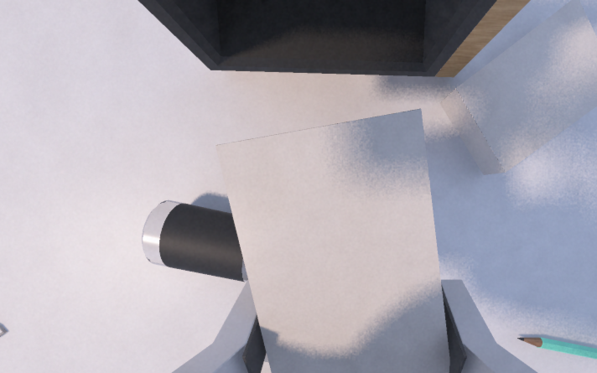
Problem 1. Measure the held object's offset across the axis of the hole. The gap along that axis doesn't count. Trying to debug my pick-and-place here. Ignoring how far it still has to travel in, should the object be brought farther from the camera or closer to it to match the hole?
Closer
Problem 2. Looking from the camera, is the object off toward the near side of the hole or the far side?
Far side
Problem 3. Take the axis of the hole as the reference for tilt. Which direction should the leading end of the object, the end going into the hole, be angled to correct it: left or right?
right
